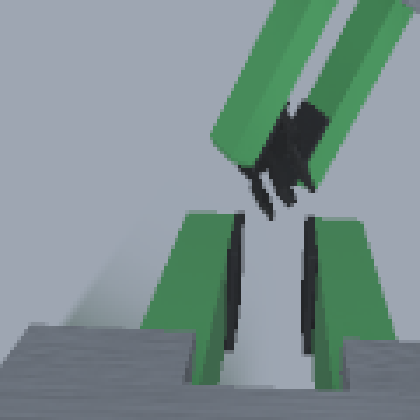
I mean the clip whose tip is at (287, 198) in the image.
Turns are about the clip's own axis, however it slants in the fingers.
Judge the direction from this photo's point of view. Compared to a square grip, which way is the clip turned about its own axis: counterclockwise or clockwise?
clockwise
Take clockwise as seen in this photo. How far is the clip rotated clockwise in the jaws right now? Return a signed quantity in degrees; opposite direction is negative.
+23
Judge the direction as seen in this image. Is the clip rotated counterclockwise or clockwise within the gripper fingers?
clockwise
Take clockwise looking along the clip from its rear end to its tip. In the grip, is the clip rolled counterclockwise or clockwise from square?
counterclockwise
